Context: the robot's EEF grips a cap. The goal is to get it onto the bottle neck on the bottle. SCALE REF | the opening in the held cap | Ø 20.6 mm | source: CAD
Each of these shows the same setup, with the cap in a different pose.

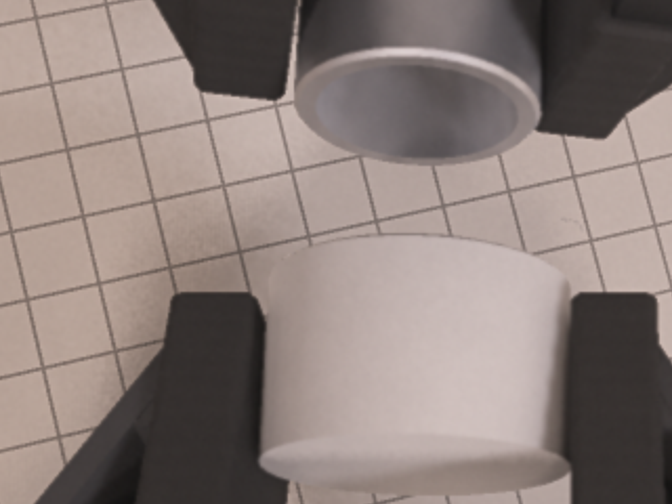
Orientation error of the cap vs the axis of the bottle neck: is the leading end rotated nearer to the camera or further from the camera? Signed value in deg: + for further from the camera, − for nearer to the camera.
-1
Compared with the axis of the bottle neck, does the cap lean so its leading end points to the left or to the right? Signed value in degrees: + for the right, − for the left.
0
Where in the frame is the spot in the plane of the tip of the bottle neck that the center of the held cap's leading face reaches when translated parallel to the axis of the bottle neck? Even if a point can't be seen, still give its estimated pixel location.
[425, 158]
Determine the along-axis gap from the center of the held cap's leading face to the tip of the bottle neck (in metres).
0.0110 m

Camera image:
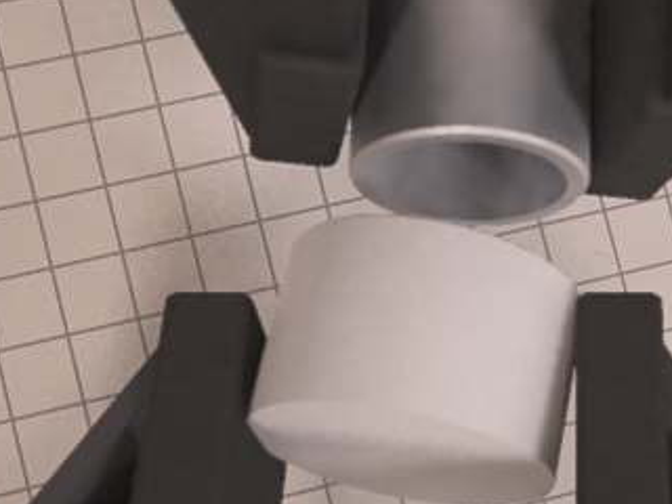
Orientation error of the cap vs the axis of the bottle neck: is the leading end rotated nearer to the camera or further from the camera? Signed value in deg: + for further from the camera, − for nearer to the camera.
5
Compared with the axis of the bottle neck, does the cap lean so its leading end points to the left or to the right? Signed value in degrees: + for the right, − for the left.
9
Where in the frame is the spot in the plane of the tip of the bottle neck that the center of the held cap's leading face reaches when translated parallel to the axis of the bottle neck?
[440, 205]
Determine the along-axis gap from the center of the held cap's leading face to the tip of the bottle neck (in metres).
0.0068 m

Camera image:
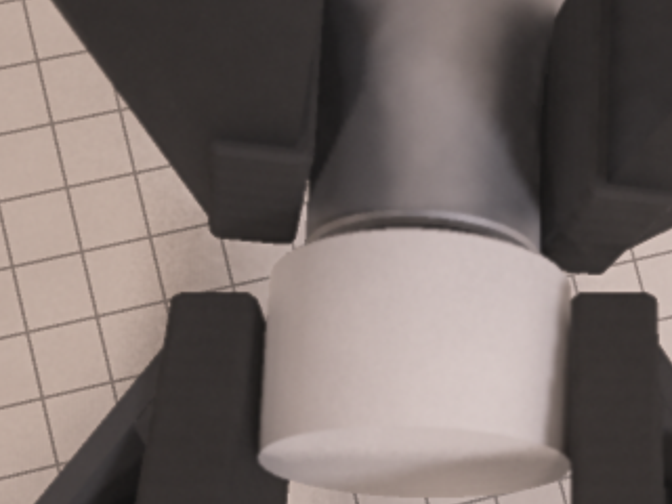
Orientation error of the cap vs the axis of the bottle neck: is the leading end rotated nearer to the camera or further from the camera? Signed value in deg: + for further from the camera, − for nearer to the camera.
0
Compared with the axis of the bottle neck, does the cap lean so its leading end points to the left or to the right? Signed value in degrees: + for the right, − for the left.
0
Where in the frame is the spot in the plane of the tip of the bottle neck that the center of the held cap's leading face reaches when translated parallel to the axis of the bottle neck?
[423, 261]
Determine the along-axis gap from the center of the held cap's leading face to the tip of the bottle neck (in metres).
0.0020 m

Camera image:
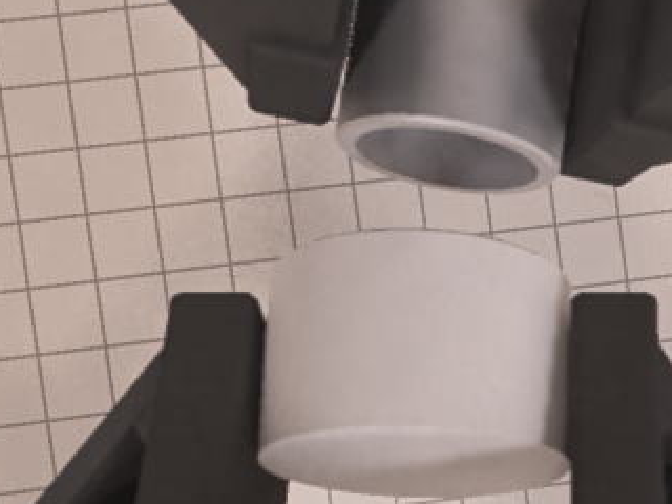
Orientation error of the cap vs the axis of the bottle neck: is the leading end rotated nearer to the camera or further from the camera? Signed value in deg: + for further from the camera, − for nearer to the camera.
9
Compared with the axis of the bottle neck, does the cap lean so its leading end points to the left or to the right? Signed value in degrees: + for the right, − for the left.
-6
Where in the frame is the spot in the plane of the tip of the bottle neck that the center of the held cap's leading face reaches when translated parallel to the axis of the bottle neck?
[442, 148]
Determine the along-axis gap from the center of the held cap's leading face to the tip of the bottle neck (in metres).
0.0114 m
